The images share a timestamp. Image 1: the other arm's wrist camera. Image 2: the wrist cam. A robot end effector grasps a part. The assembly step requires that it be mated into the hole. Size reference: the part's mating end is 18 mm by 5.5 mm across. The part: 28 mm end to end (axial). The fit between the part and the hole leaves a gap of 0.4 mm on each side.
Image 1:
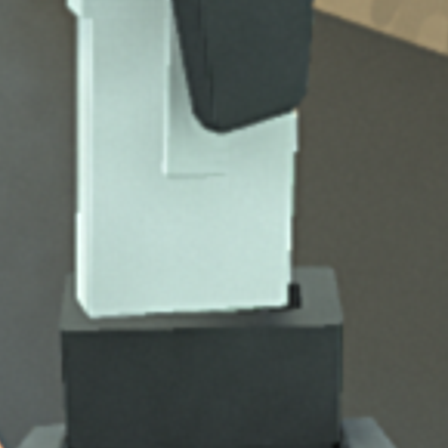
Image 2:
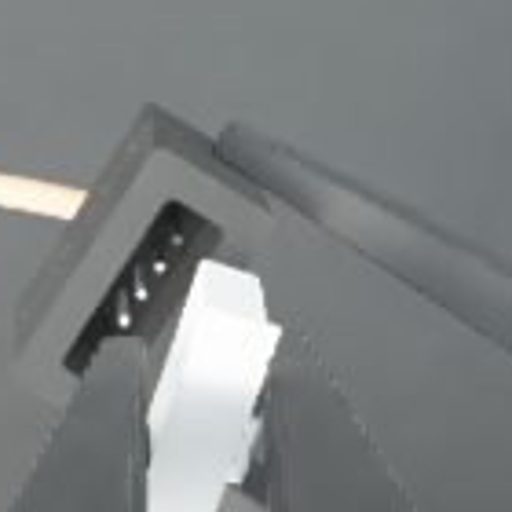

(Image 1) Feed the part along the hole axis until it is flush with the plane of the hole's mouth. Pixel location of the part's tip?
x=183, y=330
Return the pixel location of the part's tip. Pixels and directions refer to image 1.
x=182, y=303
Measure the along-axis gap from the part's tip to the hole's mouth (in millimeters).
2.6 mm
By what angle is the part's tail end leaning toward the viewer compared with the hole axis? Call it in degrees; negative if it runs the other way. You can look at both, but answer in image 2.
6
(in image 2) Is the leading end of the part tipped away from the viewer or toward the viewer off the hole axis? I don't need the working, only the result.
Away
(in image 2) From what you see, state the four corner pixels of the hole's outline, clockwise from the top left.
x=169, y=195, x=227, y=231, x=116, y=399, x=58, y=365
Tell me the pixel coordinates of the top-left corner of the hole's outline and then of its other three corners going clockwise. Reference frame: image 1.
x=101, y=285, x=299, y=281, x=303, y=309, x=98, y=313
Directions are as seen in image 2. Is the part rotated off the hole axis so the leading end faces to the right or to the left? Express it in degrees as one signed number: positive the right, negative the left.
2
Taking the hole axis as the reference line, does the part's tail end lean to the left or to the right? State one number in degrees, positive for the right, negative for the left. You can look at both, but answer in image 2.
-2
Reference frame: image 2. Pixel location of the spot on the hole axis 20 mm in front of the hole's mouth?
x=151, y=364
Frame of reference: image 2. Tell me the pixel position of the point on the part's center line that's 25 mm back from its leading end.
x=200, y=427
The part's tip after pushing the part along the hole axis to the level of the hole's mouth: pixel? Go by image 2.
x=197, y=352
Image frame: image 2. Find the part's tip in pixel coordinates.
x=199, y=360
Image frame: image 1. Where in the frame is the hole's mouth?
x=201, y=297
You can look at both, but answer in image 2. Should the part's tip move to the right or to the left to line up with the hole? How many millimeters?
Left, 4.1 mm
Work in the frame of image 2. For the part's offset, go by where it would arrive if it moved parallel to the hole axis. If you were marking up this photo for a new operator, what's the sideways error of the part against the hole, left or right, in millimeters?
Right, 4.1 mm
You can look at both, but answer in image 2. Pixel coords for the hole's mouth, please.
x=142, y=298
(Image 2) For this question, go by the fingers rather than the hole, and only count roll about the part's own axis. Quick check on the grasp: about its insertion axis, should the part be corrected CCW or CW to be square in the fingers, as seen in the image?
CCW
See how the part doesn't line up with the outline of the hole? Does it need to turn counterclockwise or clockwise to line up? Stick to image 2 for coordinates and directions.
clockwise
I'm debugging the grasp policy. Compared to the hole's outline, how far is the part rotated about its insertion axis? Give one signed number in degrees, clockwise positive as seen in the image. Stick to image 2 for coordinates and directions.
-14°
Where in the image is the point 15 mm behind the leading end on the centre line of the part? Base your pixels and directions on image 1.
x=186, y=138
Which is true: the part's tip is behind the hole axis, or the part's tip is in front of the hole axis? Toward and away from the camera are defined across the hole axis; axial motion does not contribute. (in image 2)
Behind
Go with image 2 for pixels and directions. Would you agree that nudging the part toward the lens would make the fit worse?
No
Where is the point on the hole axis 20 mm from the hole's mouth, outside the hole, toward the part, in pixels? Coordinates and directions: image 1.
x=196, y=90
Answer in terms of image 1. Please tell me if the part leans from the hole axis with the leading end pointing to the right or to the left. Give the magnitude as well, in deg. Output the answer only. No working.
Left, 3°
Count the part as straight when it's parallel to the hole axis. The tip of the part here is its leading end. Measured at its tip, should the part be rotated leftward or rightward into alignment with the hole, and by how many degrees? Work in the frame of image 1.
Rightward, 3°
